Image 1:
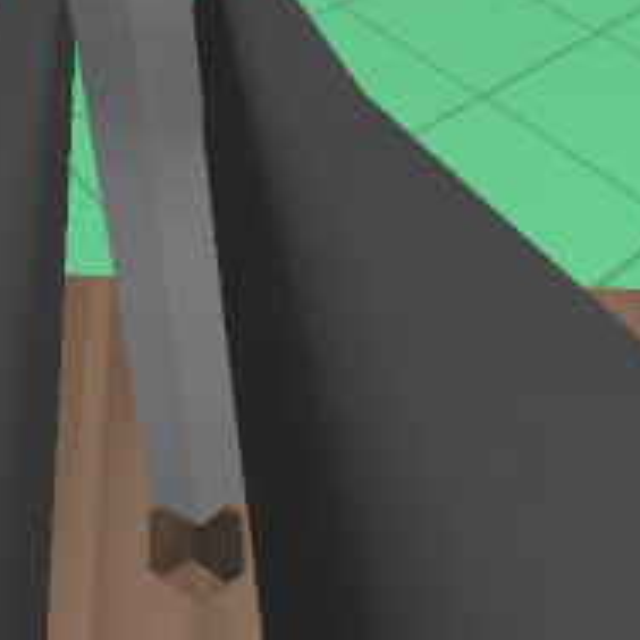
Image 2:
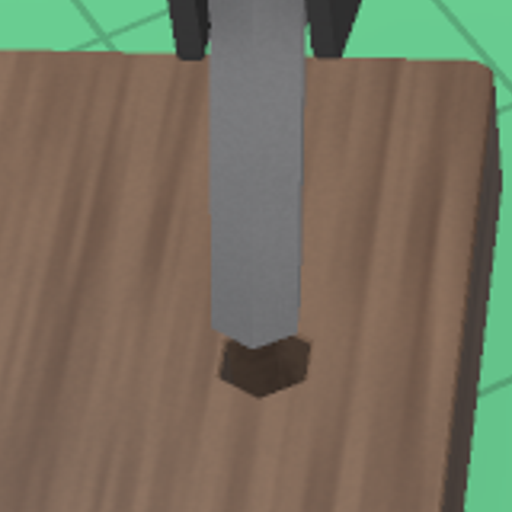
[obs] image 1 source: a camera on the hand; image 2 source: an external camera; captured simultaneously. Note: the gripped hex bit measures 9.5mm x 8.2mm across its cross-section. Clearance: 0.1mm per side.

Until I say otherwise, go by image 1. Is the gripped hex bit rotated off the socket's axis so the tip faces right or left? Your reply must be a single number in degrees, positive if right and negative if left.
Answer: 6
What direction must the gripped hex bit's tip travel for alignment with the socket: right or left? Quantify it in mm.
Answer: 0.1 mm right
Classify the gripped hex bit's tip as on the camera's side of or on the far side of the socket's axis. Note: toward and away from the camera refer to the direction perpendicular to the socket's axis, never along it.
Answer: far side
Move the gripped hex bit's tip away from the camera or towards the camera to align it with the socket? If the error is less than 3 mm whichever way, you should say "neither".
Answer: neither
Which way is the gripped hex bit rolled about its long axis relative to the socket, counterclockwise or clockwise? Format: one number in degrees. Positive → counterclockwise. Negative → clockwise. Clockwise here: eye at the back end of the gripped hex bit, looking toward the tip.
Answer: 2
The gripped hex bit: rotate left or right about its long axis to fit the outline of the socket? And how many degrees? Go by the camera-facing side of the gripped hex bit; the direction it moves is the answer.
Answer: 2° left
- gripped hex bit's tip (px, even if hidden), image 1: (196, 473)
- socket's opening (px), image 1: (195, 539)
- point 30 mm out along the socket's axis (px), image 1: (203, 299)
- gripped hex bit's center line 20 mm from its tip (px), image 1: (174, 312)
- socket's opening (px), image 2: (265, 359)
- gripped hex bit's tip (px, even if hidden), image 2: (256, 316)
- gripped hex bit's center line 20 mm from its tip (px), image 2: (257, 171)
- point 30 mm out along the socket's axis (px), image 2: (230, 143)
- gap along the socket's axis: 7.5 mm
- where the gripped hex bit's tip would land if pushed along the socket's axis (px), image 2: (264, 367)
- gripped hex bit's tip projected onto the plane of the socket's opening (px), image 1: (194, 527)
